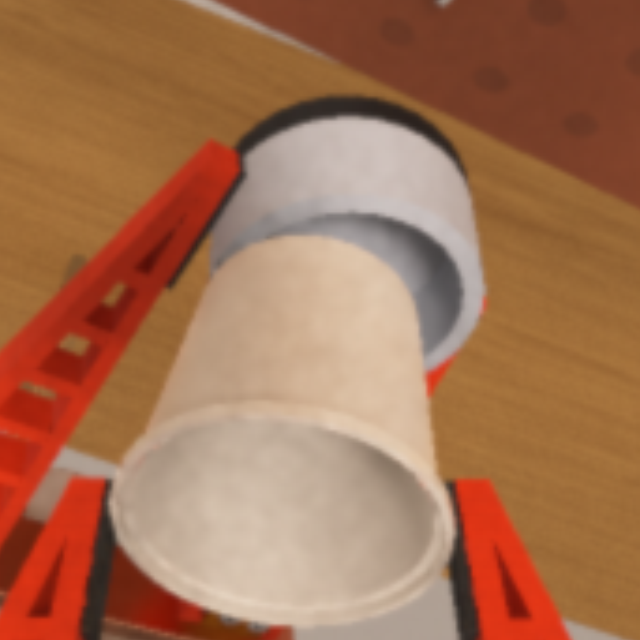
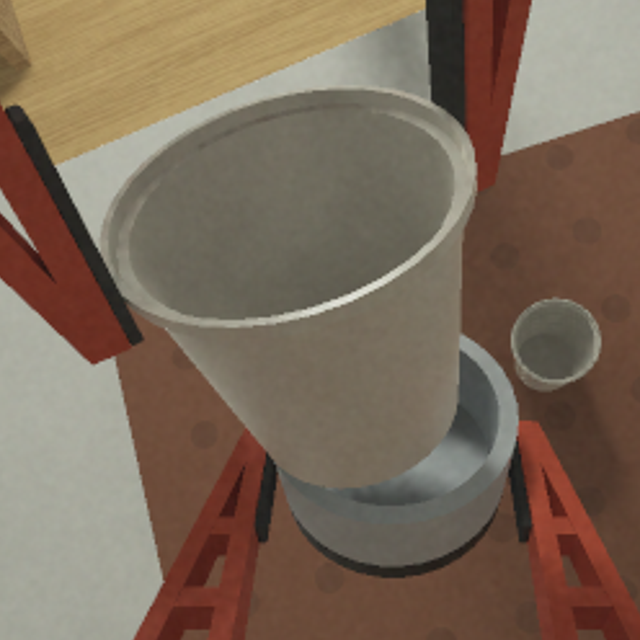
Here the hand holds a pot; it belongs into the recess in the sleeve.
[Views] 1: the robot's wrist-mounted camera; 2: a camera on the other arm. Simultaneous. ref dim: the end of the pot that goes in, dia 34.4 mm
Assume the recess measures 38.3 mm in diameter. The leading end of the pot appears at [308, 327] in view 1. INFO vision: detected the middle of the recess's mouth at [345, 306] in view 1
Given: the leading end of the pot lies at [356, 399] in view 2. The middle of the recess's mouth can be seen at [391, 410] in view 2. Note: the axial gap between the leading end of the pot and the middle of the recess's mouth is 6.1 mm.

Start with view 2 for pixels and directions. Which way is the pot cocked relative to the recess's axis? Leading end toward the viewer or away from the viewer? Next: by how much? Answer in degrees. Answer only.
toward, 2 deg

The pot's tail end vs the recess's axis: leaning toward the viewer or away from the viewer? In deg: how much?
away, 2 deg

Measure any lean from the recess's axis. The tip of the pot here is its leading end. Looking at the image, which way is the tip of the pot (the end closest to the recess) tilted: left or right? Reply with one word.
right
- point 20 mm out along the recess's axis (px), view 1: [349, 402]
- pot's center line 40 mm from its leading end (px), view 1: [281, 527]
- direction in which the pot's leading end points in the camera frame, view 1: [0.10, -0.78, 0.62]
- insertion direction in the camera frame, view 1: [-0.01, -0.84, 0.54]
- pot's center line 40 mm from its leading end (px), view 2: [286, 195]
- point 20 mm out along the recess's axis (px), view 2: [389, 334]
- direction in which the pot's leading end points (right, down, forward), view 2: [0.16, 0.57, 0.81]
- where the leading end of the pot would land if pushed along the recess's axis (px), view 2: [358, 420]
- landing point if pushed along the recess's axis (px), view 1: [308, 299]

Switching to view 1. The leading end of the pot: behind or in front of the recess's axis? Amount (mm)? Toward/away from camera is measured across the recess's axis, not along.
in front, 1.8 mm

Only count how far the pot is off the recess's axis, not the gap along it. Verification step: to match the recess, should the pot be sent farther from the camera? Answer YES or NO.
YES
